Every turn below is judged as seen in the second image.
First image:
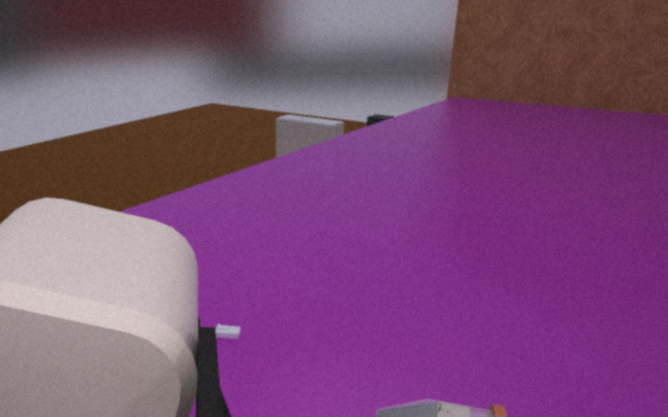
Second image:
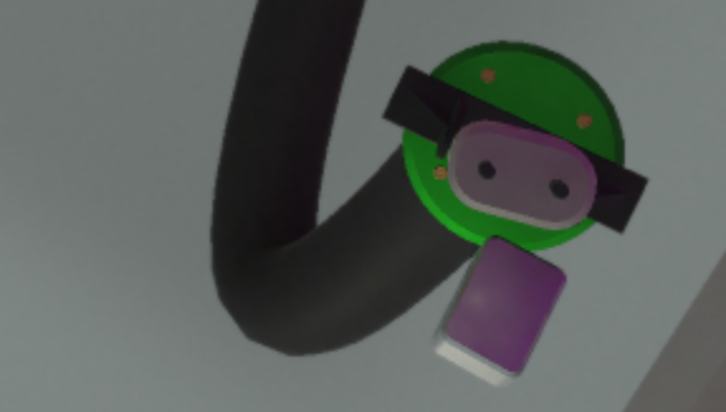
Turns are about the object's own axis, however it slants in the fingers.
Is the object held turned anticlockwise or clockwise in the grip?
anticlockwise
